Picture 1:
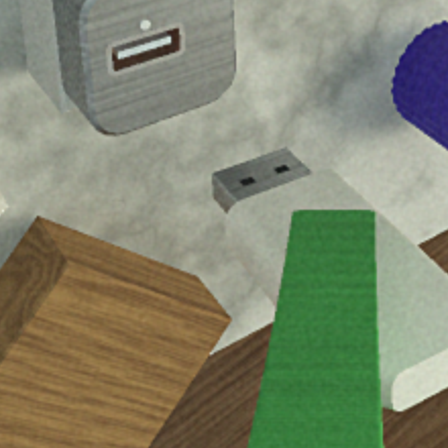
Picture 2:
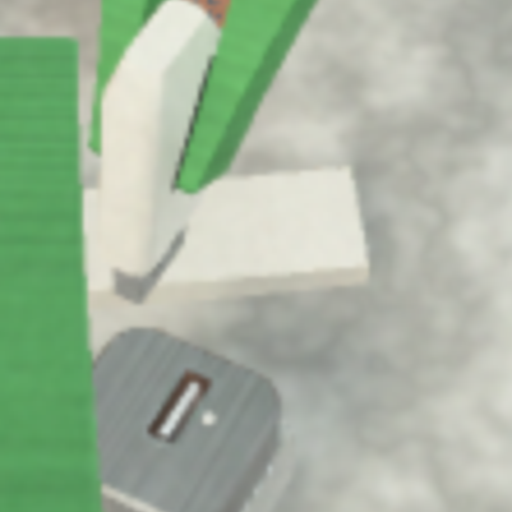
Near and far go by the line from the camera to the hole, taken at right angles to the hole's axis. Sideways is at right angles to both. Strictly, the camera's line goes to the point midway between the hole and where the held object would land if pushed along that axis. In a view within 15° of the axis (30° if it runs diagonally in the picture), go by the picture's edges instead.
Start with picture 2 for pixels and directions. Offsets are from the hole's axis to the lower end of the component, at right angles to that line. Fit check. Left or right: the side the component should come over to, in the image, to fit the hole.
Right

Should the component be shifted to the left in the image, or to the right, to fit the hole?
It should be shifted to the right.

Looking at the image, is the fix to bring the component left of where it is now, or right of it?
The fix is to bring it right.

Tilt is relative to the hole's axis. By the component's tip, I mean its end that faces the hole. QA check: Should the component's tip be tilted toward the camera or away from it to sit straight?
The tip should be tilted 2° away from the camera.

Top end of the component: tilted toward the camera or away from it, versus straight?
Away

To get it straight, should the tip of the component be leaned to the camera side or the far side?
Lean it 2° to the far side.

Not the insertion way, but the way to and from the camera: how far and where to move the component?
2.8 mm closer to the camera

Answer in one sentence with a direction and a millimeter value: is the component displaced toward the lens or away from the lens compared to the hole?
It is displaced 2.8 mm away from the lens.

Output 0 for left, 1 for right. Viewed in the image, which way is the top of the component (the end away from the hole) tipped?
1

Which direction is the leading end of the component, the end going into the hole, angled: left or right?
left
